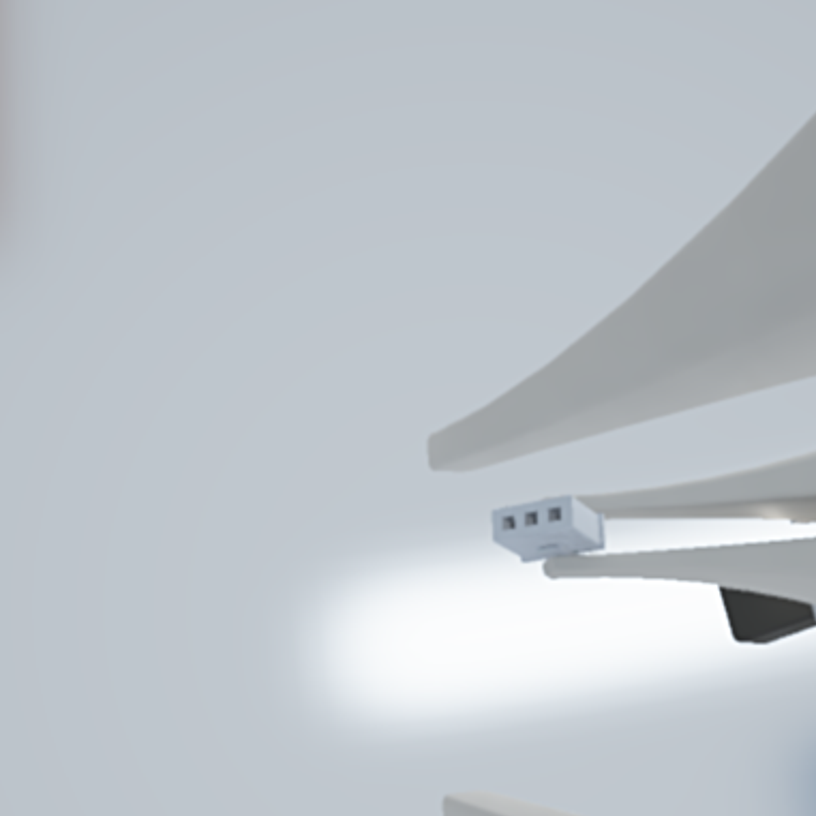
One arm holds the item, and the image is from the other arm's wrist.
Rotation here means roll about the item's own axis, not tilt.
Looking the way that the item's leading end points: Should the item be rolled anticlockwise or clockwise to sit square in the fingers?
clockwise

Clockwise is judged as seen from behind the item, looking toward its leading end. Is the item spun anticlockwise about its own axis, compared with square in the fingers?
yes

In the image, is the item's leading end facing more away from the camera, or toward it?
toward
